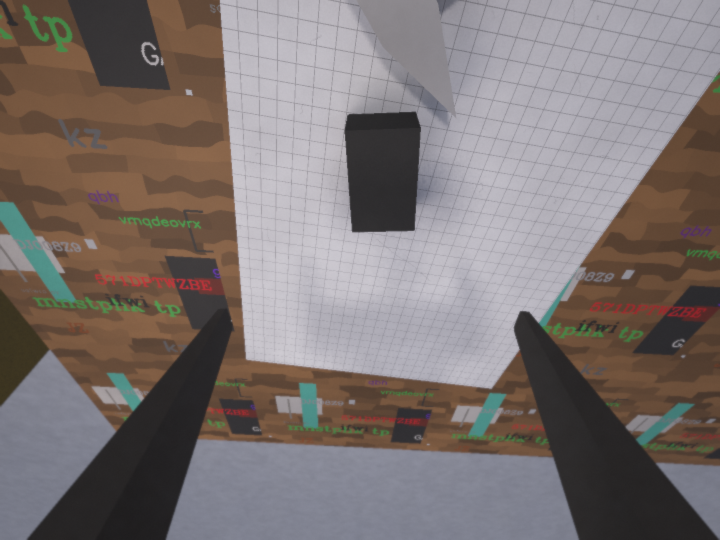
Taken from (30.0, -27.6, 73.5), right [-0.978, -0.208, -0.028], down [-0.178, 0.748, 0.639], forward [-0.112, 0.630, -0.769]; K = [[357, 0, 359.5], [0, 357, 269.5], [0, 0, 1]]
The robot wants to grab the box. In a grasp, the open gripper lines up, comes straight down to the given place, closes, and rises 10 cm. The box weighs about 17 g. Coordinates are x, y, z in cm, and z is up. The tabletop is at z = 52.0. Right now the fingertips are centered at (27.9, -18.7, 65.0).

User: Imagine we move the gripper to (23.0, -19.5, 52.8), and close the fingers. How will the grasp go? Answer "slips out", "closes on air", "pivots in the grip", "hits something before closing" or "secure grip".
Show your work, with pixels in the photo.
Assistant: Open fingertips: (373, 173) and (536, 172)
Their height above the table: 0.8 cm
Way in: a finger hits the box at (373, 194).
Answer: hits something before closing

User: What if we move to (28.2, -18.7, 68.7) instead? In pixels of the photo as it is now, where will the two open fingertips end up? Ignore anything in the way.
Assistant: (179, 413) and (550, 420)

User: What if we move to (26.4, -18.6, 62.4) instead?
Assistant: (288, 276) and (531, 277)

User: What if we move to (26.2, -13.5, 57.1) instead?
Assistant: (299, 281) and (461, 282)

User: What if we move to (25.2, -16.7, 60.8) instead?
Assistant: (314, 288) and (522, 290)

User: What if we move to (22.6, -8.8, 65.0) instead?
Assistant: (333, 454) and (518, 458)

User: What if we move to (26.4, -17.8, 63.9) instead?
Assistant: (277, 316) and (532, 318)

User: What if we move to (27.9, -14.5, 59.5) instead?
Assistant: (263, 292) and (446, 293)

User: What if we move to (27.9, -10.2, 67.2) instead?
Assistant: (218, 477) and (439, 483)
